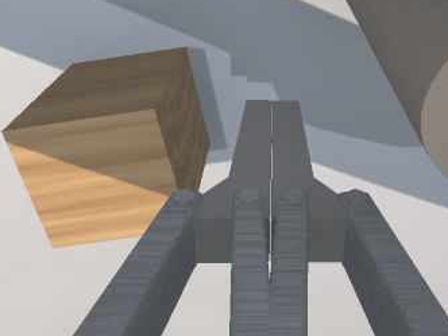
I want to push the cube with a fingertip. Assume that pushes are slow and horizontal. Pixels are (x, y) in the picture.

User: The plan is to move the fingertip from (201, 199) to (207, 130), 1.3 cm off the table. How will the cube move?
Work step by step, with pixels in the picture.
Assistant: In the picture, it goes mostly up.
The center of mass is at (125, 138). Projected to the push's height, it's at (135, 120).
The push's line passes right of the center of mass.
Pushing up, right of the center of mass, turns it counterclockwise.
Answer: It slides, and turns counterclockwise by about 30° (seen from above).
